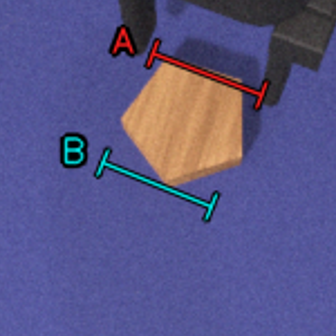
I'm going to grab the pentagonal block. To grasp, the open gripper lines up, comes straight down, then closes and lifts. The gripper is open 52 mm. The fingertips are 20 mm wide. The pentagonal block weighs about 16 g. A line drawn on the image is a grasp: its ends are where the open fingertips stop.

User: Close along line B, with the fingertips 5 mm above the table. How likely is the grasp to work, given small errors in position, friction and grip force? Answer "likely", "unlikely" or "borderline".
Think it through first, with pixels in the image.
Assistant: Open fingertips: (102, 162) and (211, 206)
Way in: clear.
The fingers overlap it by 9 mm from their tips.
They only catch its edge, so the first finger pushes it aside.
Answer: unlikely
